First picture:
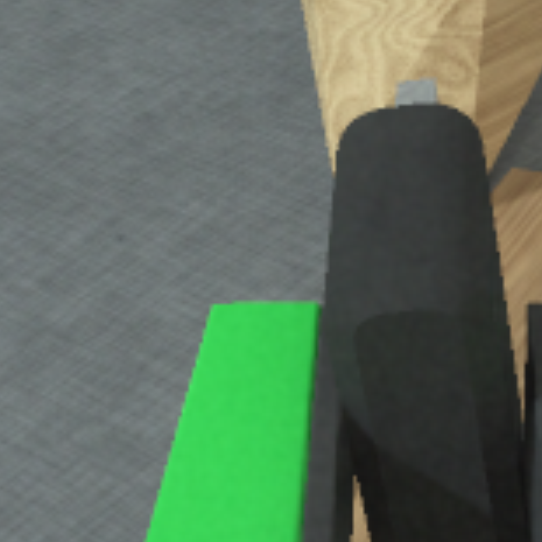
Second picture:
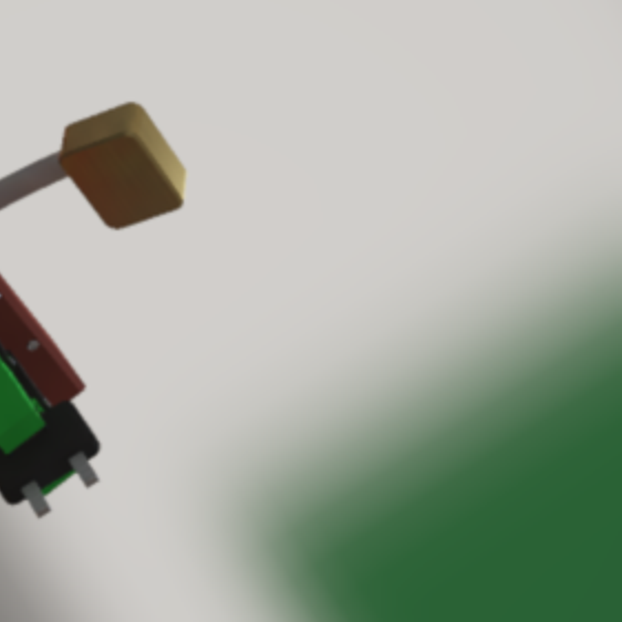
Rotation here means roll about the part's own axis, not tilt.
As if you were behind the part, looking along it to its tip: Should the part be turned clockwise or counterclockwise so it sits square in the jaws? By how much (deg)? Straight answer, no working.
7 degrees clockwise
